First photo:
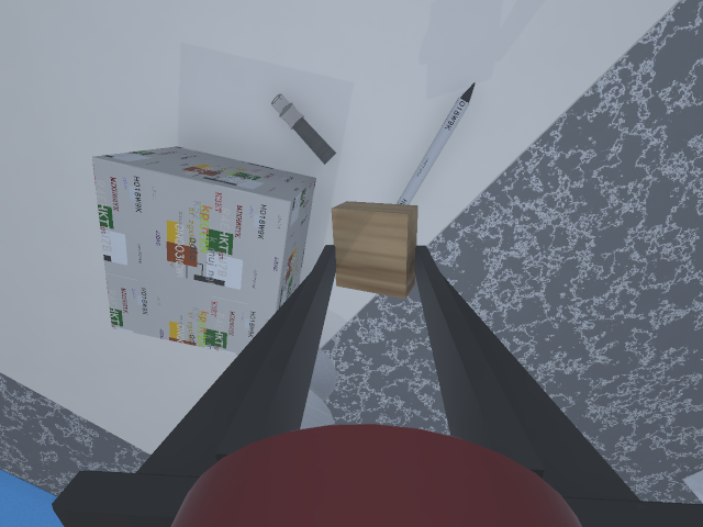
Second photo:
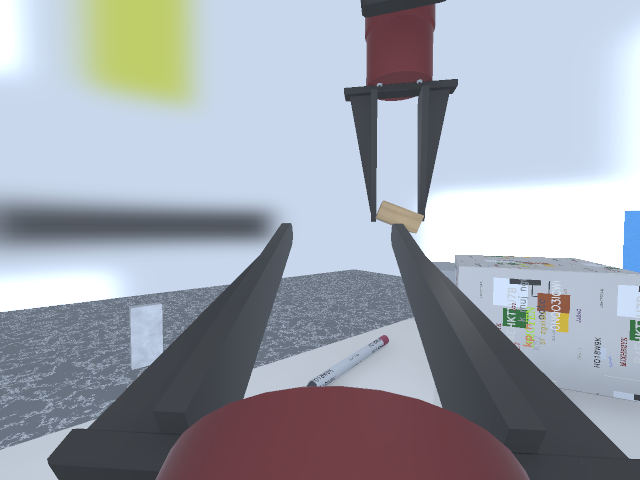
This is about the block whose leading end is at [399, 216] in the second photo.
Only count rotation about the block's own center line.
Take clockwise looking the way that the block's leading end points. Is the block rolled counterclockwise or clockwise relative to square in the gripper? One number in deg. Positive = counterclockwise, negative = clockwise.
22
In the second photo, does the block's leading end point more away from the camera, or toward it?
Toward
